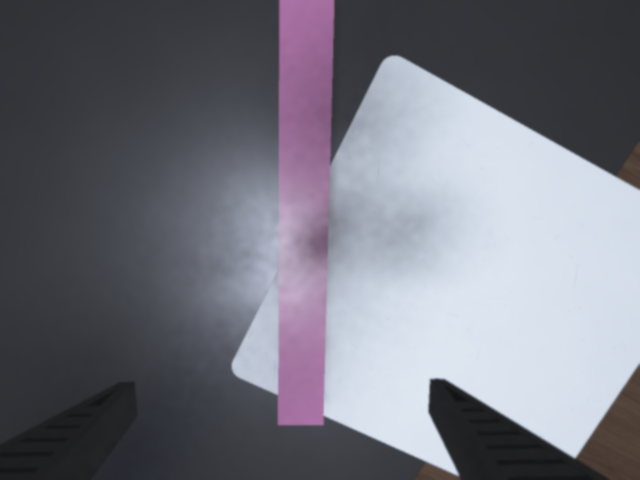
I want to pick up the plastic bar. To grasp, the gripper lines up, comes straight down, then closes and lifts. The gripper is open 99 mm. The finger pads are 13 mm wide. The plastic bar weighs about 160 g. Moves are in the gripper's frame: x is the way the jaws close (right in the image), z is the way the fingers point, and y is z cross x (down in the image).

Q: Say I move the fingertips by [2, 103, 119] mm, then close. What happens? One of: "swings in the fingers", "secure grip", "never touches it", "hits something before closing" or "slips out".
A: never touches it

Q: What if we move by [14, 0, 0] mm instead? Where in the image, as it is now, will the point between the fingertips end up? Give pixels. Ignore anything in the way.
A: [323, 396]

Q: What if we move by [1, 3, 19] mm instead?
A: [291, 374]
